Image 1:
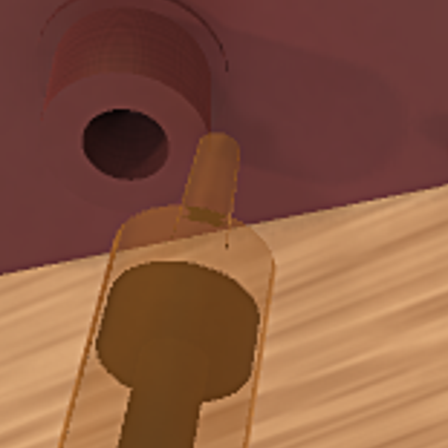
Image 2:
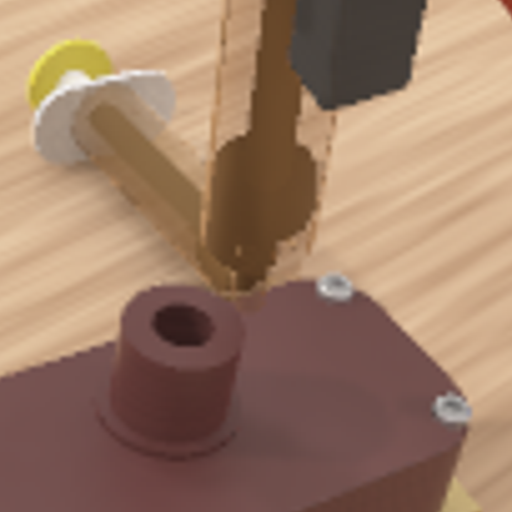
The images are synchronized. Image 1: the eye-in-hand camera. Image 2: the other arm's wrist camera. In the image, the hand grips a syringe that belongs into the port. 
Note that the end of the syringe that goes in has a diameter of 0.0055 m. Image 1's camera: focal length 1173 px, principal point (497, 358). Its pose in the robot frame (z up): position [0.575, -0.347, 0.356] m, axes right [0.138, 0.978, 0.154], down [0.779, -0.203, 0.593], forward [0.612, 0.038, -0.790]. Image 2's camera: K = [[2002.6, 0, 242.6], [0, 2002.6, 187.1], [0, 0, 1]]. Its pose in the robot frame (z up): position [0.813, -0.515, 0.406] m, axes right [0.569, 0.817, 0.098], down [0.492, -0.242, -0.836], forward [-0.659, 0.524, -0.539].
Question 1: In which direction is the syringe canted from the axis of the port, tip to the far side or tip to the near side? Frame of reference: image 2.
far side
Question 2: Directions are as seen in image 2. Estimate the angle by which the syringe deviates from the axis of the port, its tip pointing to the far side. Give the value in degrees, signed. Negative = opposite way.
13
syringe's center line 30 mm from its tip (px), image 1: (173, 364)
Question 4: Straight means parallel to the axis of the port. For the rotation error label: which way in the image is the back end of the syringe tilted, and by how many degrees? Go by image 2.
Left, 3°
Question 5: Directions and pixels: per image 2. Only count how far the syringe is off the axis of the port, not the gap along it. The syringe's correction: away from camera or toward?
Toward the camera.
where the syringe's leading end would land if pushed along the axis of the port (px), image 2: (245, 312)
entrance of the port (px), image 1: (126, 145)
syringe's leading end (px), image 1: (219, 148)
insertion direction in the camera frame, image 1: [-0.17, -0.68, 0.72]
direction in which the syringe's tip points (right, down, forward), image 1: [0.00, -0.79, 0.61]
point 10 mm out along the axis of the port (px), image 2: (193, 272)
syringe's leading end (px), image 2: (248, 301)
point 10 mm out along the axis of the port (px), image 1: (120, 198)
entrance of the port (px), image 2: (183, 325)
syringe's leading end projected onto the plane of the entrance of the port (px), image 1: (219, 138)
